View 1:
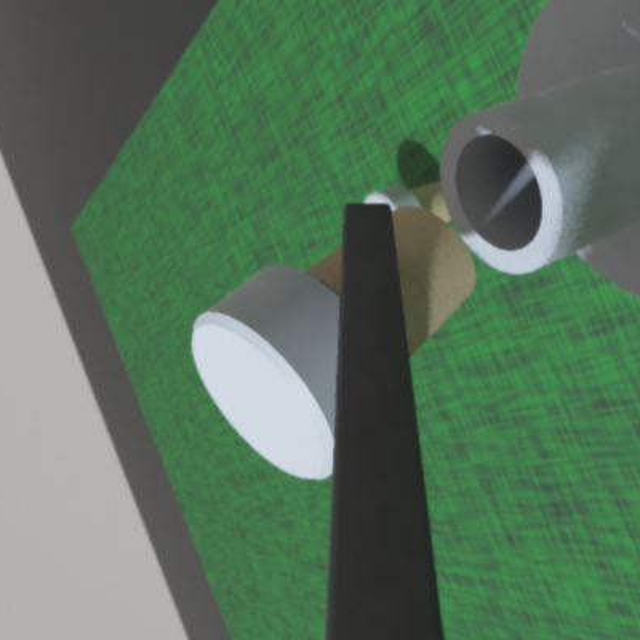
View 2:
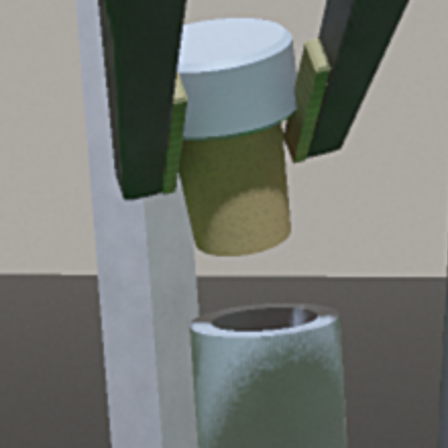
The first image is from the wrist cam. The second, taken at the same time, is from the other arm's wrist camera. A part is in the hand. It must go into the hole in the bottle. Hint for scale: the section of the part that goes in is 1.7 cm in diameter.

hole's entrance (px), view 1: [496, 193]
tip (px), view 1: [428, 254]
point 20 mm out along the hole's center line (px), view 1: [388, 234]
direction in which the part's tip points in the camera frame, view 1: [0.67, -0.51, 0.54]
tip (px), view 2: [243, 235]
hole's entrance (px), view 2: [264, 319]
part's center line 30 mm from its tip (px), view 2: [215, 56]
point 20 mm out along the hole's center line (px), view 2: [256, 197]
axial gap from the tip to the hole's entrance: 15 mm
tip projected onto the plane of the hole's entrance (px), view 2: [249, 325]
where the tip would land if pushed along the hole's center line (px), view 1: [505, 223]

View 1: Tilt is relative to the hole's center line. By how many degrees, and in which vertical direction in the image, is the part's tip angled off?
15° up

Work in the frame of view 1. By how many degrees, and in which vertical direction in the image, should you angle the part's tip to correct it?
15° down

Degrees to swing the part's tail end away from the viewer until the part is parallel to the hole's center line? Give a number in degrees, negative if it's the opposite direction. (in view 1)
2
